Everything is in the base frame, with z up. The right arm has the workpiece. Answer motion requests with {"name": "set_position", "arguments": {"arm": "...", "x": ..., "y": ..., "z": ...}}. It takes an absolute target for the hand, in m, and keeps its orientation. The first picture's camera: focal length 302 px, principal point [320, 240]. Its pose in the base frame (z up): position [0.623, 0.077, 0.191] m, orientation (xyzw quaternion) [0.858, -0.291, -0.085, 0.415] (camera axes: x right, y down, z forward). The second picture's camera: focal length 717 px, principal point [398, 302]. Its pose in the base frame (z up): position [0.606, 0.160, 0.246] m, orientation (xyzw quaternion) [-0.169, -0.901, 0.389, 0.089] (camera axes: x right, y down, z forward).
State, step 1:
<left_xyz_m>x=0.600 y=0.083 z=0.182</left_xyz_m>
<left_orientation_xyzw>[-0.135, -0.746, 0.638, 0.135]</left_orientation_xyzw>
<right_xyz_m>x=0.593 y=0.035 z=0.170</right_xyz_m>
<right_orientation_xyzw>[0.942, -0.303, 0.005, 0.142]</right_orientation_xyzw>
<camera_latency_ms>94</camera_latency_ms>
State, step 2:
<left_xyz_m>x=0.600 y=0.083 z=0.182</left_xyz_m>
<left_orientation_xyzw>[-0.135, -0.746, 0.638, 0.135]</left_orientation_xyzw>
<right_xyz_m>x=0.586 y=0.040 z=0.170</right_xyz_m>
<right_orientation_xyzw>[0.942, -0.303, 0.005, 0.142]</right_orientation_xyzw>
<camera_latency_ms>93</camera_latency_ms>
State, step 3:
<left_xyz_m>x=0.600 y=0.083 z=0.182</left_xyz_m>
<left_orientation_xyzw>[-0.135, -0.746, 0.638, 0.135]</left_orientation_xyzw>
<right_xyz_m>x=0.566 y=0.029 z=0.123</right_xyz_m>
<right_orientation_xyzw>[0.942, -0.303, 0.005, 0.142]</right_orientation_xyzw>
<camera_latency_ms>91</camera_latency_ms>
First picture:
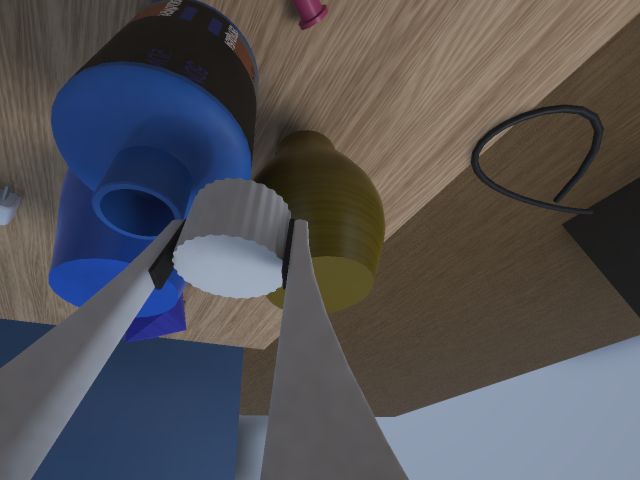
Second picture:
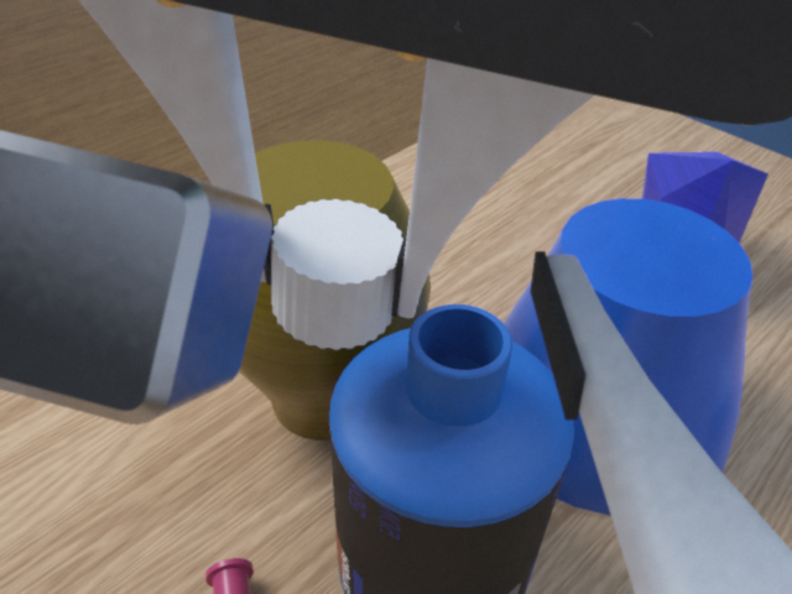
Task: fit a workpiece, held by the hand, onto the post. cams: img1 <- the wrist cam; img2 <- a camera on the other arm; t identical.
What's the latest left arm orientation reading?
[-0.135, -0.746, 0.638, 0.135]
